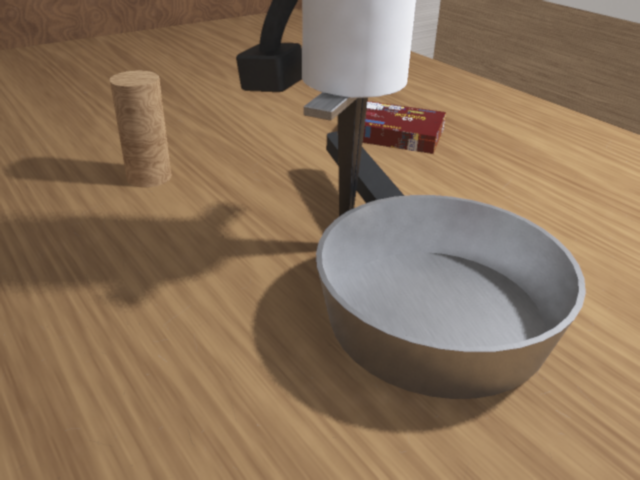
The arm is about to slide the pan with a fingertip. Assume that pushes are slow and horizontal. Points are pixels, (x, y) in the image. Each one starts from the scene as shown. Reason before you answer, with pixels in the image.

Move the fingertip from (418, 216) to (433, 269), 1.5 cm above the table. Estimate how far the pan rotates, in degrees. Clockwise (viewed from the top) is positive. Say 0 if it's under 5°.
Center of mass: (434, 289)
Looking along the push, its line passes 0.3 cm left of the center of mass.
That leaves almost no lever to turn it.
Answer: 0

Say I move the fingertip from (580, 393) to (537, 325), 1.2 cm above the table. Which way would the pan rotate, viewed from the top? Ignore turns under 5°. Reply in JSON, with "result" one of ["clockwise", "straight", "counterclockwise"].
Center of mass: (434, 289)
Looking along the push, its line passes 5.5 cm right of the center of mass.
Pushing on the right turns it counterclockwise.
Answer: {"result": "counterclockwise"}

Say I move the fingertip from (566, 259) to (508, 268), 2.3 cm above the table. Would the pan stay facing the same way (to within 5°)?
Center of mass: (434, 289)
Looking along the push, its line passes 0.1 cm left of the center of mass.
That leaves almost no lever to turn it.
Answer: Yes

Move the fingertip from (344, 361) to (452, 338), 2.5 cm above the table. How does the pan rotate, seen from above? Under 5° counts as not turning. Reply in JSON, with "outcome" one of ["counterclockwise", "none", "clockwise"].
Center of mass: (434, 289)
Looking along the push, its line passes 5.4 cm right of the center of mass.
Pushing on the right turns it counterclockwise.
Answer: {"outcome": "counterclockwise"}

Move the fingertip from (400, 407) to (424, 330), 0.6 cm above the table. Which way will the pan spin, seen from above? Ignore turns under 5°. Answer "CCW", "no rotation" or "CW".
Center of mass: (434, 289)
Looking along the push, its line passes 0.1 cm right of the center of mass.
That leaves almost no lever to turn it.
Answer: no rotation

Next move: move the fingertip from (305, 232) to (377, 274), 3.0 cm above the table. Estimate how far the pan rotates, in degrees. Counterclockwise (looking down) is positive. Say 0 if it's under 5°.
Center of mass: (434, 289)
Looking along the push, its line passes 3.1 cm right of the center of mass.
Pushing on the right turns it counterclockwise.
Answer: 13
